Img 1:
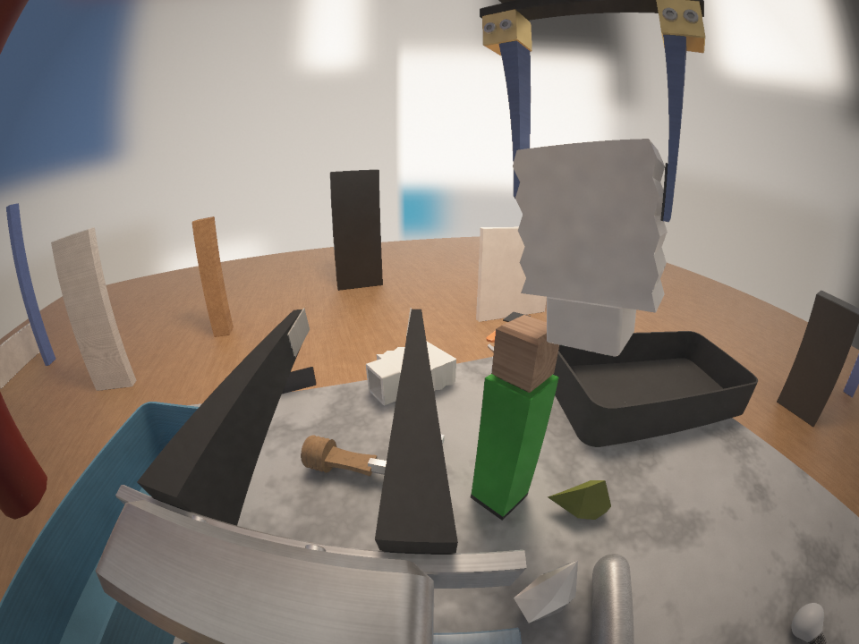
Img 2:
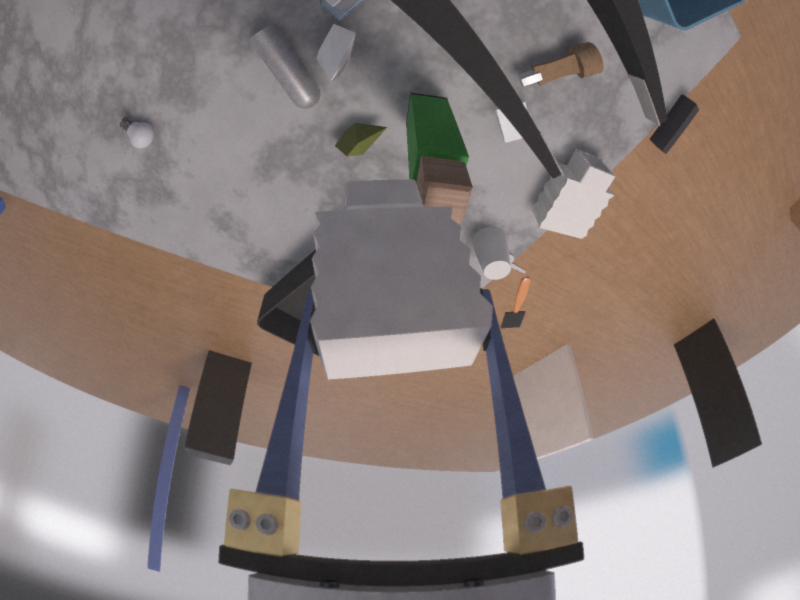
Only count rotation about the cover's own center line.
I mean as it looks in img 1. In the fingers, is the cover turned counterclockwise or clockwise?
Clockwise

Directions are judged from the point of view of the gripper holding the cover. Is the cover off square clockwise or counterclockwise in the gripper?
Clockwise

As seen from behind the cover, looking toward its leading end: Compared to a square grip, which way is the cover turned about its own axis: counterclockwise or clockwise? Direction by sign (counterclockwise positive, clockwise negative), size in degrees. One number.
-4

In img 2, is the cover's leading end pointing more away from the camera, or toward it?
Away
